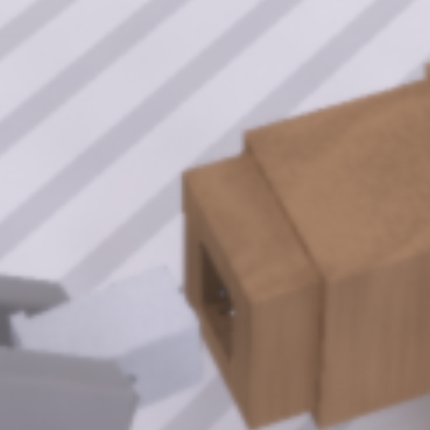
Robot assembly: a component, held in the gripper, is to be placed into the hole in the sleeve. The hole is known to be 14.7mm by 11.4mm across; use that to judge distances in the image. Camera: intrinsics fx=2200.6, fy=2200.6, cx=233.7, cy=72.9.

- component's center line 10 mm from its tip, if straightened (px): [111, 346]
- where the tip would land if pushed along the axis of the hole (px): [236, 306]
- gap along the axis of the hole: 7 mm
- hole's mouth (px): [215, 302]
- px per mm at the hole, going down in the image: 7.5
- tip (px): [184, 323]

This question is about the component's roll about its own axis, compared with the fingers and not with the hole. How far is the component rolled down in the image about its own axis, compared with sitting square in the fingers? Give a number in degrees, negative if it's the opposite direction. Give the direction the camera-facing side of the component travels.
26
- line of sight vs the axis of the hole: 76°
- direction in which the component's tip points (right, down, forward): [0.89, -0.34, 0.28]

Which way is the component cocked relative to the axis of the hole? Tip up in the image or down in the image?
up

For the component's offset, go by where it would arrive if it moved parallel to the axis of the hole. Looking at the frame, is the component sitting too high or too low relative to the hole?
Too low

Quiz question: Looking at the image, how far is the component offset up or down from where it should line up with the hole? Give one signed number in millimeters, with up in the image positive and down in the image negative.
-1 mm

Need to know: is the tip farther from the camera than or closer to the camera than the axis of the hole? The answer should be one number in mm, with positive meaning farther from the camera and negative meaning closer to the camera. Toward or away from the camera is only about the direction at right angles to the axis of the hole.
-10

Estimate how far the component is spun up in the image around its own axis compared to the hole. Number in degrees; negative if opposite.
-2
